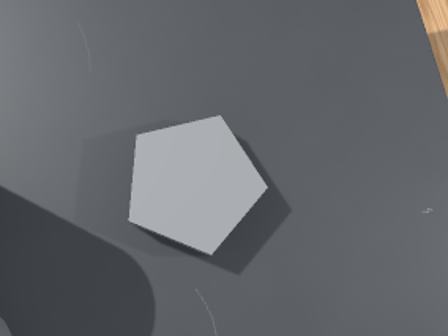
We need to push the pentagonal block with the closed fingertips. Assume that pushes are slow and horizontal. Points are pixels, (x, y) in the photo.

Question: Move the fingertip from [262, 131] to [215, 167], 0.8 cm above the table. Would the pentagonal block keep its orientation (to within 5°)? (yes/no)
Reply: yes
